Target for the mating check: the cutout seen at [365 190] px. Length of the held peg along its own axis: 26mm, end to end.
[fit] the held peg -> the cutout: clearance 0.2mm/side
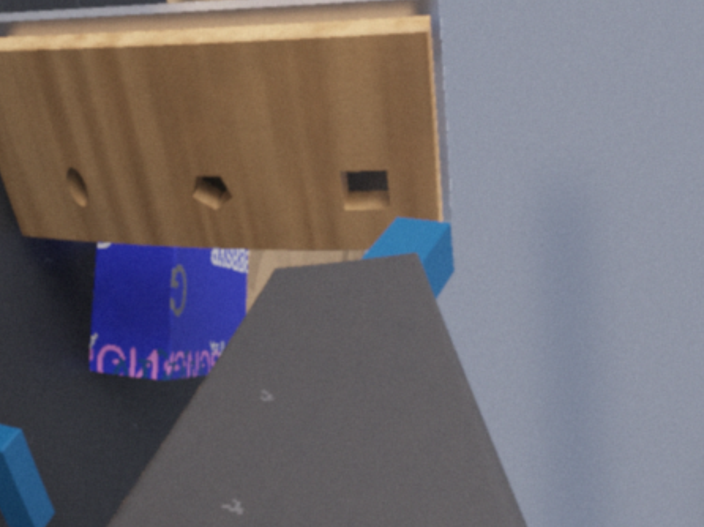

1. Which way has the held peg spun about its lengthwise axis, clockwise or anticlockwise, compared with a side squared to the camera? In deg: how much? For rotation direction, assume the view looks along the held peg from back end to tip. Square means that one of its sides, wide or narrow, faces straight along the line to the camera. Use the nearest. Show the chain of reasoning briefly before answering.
Across its tip, its midline runs from (404, 239) to (450, 245)
Square to the camera, that would run from (407, 228) to (447, 256)
So it's rolled about 35° anticlockwise
=> anticlockwise, 35°

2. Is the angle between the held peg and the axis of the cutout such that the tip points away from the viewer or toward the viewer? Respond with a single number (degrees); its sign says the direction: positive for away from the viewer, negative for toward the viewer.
3

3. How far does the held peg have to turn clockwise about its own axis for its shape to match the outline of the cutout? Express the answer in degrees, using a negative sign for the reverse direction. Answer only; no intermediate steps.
3

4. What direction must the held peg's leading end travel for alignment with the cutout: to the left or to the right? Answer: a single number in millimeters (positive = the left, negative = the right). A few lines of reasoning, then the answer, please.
Tip at (427, 242), cutout at (365, 190)
Gap along the axis ≈ 26.0 mm
Pushed straight in, it lands at (430, 148)
Its miss has a component of 60.5 px to the right
Scale that way ≈ 5.77 px/mm
Offset = 60.5 / 5.77 = 10.5 mm
=> 10.5

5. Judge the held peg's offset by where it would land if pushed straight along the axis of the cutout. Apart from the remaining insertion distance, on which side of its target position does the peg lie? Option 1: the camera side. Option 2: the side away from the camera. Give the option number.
1

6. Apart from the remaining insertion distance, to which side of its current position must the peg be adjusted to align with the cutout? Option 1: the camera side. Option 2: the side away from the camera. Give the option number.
2

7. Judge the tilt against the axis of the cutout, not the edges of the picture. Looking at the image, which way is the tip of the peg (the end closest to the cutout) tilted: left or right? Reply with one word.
right

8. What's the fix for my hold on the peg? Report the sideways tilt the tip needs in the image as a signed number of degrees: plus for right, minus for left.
-20°

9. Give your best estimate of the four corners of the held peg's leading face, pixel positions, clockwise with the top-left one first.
(402, 218), (448, 223), (452, 265), (406, 260)

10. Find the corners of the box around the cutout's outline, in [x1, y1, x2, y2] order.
[339, 169, 390, 209]

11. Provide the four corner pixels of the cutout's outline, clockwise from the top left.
(339, 171), (386, 169), (390, 208), (344, 209)
